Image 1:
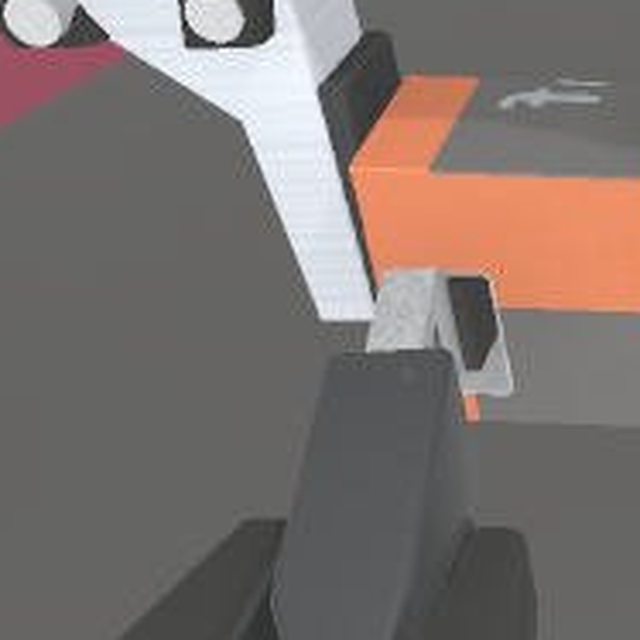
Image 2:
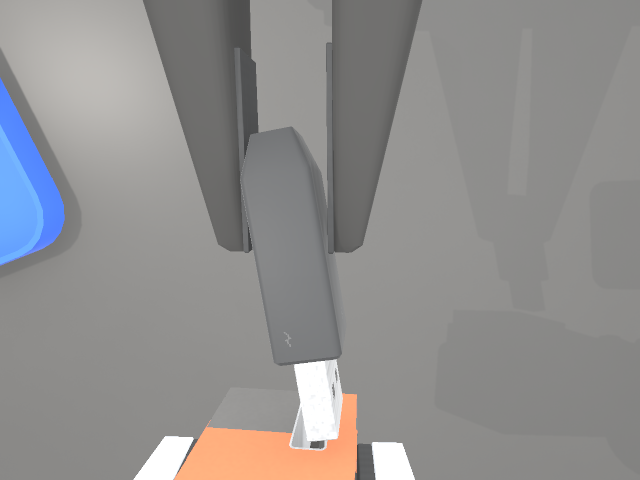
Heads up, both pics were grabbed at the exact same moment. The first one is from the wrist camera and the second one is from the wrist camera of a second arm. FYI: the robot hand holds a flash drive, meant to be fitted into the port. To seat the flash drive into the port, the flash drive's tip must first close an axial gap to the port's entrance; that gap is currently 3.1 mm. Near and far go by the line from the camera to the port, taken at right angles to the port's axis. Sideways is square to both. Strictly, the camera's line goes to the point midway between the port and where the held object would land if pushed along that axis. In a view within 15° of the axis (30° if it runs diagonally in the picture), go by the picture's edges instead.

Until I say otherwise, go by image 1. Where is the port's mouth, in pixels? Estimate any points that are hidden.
(471, 334)
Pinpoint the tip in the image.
(423, 322)
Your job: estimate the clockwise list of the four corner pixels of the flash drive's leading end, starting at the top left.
(381, 268), (437, 265), (462, 374), (409, 377)
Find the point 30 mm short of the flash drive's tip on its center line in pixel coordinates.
(376, 572)
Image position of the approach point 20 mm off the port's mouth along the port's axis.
(399, 479)
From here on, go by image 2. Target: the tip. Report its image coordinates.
(326, 418)
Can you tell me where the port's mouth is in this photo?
(312, 423)
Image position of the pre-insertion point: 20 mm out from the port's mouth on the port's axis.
(312, 307)
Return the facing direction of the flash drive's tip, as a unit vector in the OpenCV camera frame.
[0.17, 0.98, 0.08]
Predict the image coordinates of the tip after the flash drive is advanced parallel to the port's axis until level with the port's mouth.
(326, 436)
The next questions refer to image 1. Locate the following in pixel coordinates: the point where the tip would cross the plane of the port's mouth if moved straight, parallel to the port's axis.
(433, 302)
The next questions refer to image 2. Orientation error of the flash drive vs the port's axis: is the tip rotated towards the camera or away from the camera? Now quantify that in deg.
towards, 4°
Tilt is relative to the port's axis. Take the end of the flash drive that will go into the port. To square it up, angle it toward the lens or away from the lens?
Away from the lens
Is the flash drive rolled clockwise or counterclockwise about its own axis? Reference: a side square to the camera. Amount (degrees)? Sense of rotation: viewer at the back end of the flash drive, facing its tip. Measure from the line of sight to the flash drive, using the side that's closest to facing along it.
clockwise, 11°
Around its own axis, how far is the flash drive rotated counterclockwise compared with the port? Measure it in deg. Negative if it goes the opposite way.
0
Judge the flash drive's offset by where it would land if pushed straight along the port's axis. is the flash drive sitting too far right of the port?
yes
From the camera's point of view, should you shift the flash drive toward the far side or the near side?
The far side
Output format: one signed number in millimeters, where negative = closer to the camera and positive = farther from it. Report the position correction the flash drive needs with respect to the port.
3.6
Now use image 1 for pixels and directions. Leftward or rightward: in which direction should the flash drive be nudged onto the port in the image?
Rightward
